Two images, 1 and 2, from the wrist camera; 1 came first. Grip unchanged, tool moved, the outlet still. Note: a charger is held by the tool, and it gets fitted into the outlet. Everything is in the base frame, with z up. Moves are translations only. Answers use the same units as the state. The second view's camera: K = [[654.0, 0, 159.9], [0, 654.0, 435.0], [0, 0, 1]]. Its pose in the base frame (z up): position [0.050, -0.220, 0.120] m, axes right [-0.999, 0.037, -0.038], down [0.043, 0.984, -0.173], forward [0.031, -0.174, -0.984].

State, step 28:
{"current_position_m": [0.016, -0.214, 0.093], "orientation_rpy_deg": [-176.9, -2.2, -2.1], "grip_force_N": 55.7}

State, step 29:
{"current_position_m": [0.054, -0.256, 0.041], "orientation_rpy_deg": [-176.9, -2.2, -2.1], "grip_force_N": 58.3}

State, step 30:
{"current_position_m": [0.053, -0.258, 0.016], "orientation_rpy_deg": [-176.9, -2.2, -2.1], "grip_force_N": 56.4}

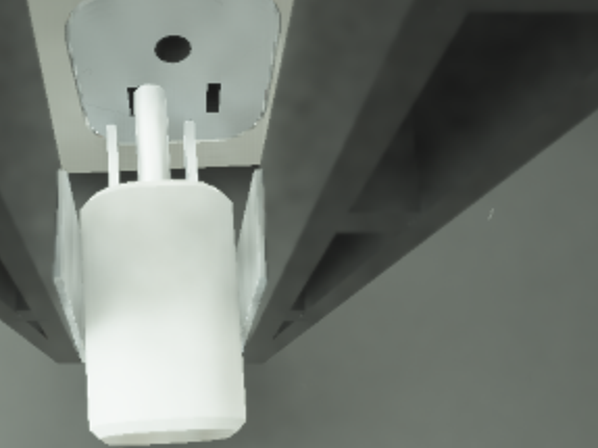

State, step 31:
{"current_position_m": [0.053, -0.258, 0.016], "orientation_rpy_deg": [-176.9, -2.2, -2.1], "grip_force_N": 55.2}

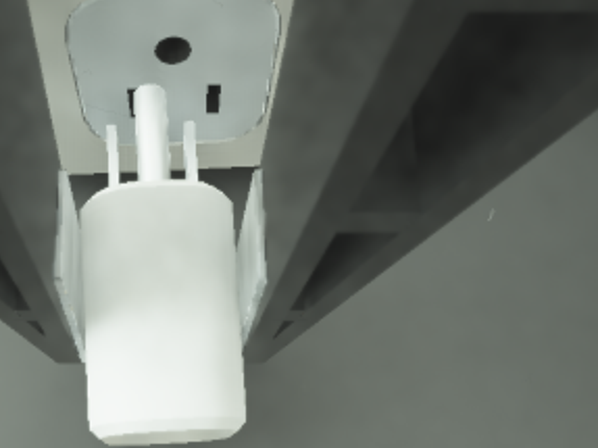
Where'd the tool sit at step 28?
[0.016, -0.214, 0.093]
